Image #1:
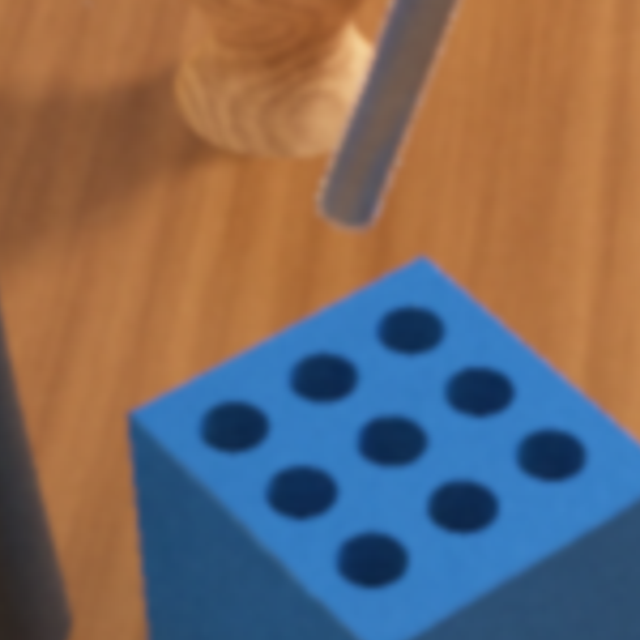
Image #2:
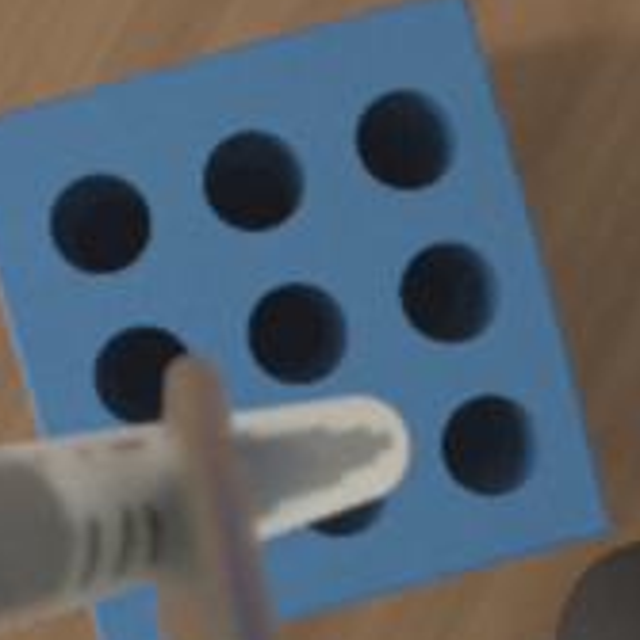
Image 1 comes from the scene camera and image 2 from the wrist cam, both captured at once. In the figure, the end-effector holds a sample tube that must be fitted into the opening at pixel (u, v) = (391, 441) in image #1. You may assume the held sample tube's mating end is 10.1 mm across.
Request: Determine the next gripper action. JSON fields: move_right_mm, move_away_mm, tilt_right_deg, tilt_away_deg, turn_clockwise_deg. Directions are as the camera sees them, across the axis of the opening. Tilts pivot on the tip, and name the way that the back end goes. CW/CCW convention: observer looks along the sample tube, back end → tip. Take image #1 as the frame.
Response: {"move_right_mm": 7.6, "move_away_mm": -8.4, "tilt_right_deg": -18, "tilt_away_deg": -8, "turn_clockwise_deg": 0}
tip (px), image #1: (343, 215)
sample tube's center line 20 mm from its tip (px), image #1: (382, 113)
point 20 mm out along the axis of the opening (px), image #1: (391, 356)
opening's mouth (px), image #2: (297, 333)
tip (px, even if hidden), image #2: (360, 447)
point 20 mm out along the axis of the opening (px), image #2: (306, 334)
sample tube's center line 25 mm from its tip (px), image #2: (281, 467)
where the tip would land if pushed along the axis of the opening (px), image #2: (330, 422)
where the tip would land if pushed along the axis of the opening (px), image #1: (346, 405)
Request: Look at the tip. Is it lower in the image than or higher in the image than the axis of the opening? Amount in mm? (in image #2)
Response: 11 mm lower
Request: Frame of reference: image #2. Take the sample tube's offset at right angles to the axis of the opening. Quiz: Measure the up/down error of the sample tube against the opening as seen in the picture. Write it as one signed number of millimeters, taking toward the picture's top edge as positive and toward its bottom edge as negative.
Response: -11 mm
